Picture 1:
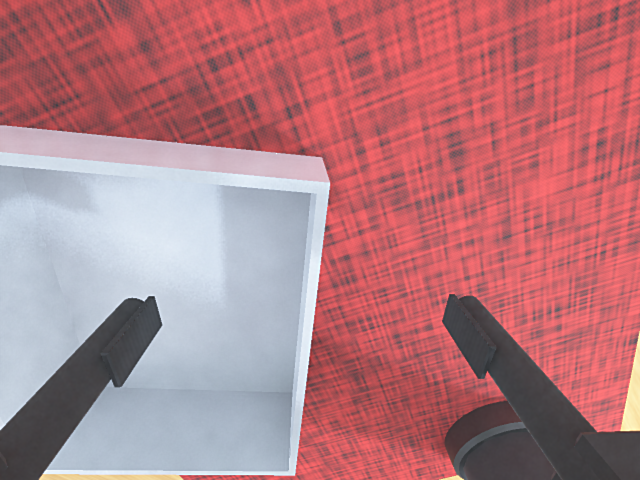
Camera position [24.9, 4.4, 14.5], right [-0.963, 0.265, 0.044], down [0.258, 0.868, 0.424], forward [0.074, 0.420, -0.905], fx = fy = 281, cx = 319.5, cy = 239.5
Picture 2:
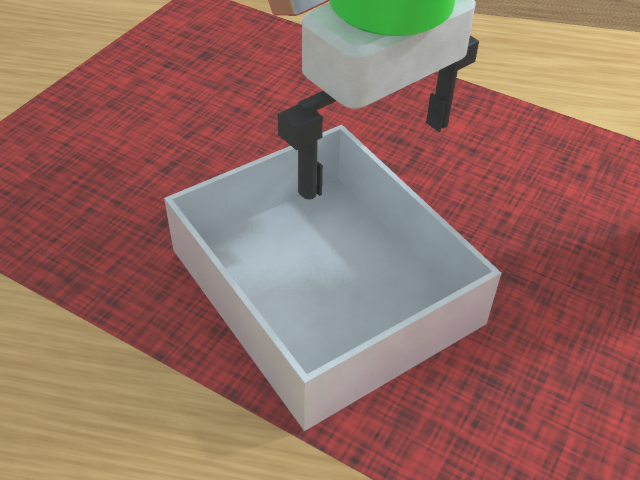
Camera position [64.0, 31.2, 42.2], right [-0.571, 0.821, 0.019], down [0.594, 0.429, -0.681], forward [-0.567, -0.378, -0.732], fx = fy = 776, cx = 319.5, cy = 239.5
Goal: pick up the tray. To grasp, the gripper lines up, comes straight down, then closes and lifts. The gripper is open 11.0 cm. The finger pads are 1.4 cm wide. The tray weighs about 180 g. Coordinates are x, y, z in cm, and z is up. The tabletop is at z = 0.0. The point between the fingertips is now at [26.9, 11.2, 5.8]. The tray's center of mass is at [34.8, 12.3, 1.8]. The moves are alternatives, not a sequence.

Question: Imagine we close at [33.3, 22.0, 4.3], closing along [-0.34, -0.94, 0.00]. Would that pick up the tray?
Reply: Yes

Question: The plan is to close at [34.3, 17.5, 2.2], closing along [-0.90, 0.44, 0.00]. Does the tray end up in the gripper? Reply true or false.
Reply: true

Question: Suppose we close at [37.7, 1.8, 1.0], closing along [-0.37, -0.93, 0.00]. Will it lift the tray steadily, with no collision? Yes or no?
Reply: No

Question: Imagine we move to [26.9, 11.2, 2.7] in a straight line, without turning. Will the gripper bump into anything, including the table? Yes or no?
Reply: No

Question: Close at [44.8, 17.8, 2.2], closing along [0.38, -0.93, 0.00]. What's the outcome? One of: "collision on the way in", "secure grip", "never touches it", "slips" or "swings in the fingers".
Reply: slips

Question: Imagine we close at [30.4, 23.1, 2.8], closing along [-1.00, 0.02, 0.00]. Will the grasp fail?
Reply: Yes.

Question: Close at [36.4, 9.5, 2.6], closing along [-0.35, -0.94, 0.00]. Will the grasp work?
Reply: No.

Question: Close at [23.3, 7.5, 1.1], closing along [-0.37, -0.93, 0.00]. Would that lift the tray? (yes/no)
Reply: no

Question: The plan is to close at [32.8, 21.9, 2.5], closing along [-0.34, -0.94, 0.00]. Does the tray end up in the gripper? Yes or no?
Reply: Yes

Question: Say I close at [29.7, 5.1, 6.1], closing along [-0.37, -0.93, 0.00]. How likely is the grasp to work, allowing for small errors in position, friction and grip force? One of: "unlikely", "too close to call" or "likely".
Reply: unlikely

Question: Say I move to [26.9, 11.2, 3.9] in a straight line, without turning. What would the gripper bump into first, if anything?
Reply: Nothing

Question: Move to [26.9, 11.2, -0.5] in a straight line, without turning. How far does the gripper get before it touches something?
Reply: About 5.5 cm

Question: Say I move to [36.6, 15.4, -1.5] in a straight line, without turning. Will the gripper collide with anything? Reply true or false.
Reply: true
